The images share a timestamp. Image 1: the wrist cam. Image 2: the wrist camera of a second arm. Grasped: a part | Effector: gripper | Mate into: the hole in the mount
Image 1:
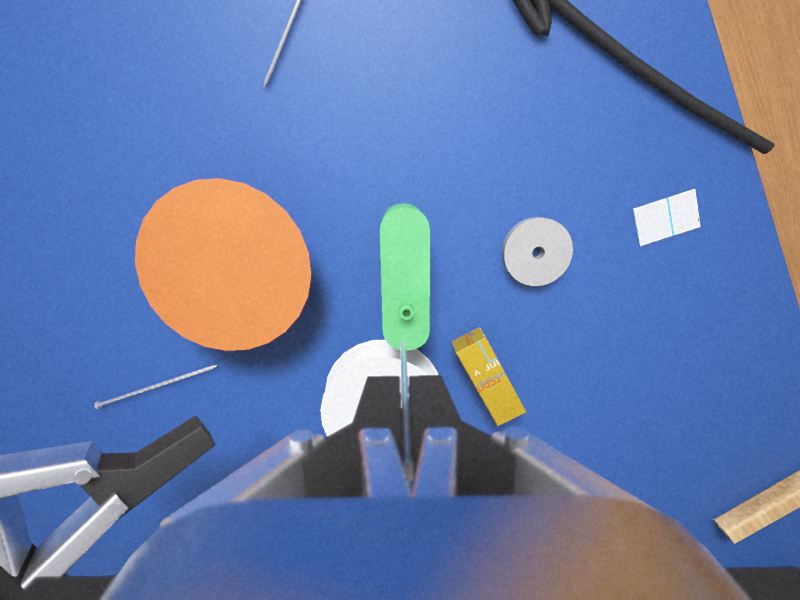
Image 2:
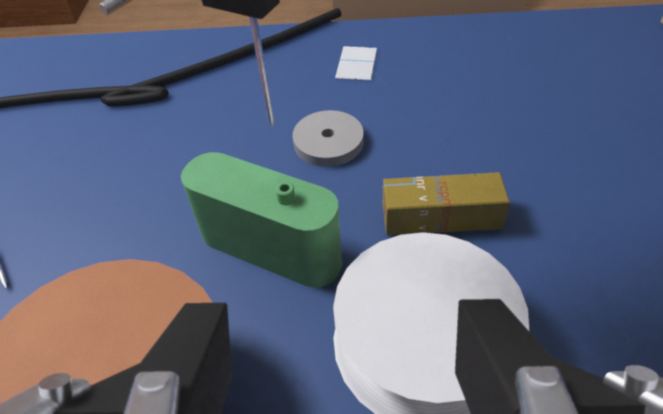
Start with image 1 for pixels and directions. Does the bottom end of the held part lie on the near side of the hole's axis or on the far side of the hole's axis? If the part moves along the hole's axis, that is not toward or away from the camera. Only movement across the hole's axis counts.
Far side

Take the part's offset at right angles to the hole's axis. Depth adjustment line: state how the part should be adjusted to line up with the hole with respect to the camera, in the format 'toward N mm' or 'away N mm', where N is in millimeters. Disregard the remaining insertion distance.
toward 0.8 mm

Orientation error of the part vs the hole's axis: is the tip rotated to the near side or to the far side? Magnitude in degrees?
Near side, 0.2 degrees
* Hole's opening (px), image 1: [406, 313]
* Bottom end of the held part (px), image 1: [403, 340]
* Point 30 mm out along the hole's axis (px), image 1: [408, 336]
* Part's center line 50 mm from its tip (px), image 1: [405, 405]
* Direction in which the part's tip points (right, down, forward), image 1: [0.01, -0.27, 0.96]
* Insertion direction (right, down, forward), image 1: [0.00, -0.27, 0.96]
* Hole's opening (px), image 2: [284, 187]
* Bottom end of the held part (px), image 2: [272, 127]
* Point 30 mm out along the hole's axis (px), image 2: [274, 126]
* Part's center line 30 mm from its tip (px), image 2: [258, 48]
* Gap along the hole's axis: 3.18 cm
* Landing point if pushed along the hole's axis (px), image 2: [283, 192]
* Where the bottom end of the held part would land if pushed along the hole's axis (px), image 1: [401, 315]
